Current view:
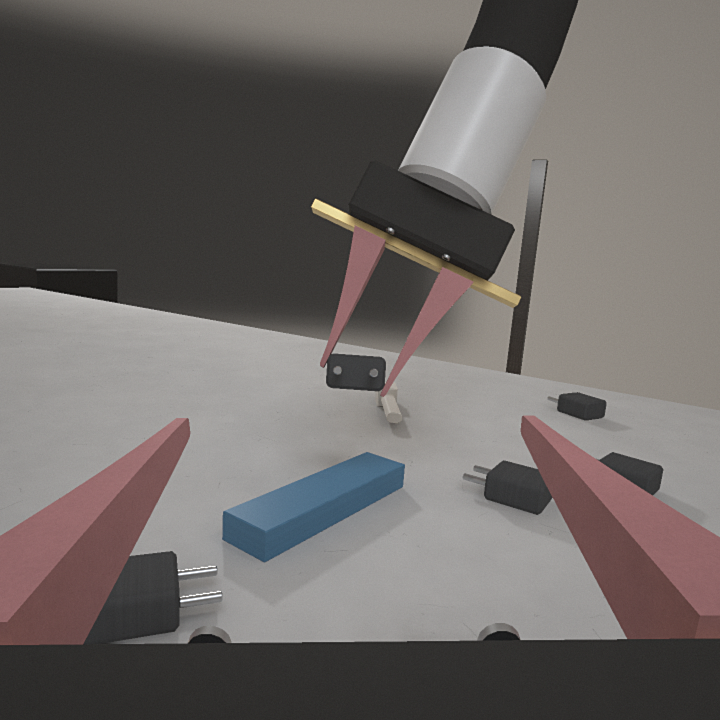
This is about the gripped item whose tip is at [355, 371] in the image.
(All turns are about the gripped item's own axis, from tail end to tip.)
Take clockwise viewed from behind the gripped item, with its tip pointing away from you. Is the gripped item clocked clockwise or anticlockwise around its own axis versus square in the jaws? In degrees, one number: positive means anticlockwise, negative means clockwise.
-22.0
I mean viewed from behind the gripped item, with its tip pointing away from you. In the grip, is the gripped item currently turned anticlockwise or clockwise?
Clockwise
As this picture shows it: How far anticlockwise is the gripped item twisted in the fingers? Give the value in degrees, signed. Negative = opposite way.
22.0
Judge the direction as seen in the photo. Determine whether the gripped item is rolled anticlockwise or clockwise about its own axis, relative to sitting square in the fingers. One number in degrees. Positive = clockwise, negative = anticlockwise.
-22.0
